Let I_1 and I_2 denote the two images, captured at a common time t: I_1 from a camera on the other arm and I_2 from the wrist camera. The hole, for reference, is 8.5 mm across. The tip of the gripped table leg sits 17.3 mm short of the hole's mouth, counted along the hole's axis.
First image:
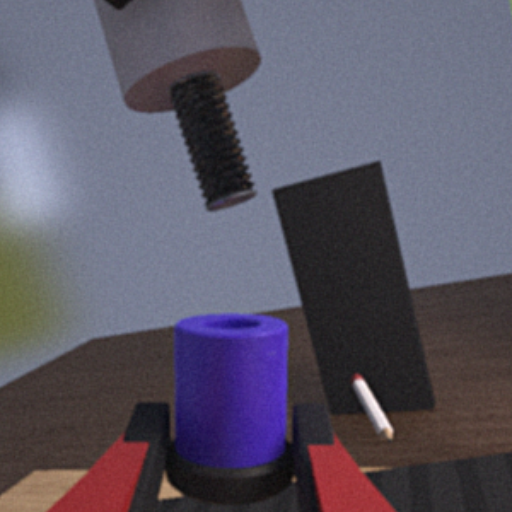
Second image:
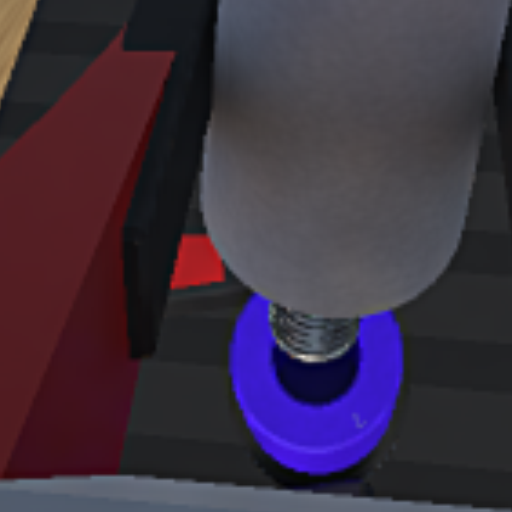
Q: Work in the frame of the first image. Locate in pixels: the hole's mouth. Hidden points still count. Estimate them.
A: (230,322)

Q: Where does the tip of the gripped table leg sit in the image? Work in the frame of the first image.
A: (232,203)

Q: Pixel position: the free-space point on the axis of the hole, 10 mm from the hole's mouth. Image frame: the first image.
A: (231,254)

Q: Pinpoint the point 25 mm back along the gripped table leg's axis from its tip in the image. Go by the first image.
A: (177,33)

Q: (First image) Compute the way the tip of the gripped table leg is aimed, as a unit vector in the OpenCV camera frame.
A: [0.31, 0.95, 0.03]

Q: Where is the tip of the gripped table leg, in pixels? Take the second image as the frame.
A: (314,319)

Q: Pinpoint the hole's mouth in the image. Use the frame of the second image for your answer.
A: (316,353)

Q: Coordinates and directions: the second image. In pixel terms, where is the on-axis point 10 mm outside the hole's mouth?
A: (315,333)

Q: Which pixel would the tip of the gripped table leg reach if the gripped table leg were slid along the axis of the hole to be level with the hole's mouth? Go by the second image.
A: (316,355)

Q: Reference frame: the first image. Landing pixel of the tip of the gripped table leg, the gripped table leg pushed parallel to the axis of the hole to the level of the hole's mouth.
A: (231,323)

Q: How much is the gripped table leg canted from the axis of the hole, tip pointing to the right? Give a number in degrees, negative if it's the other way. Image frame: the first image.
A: 18

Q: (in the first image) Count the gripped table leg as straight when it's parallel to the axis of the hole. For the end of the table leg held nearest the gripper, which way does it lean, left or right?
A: left

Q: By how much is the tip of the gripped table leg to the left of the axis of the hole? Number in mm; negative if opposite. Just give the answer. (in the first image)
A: -0.1

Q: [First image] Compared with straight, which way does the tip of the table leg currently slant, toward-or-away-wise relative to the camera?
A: Toward the camera

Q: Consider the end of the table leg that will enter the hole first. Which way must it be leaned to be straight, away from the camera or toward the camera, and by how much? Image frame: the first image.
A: Away from the camera, 8°
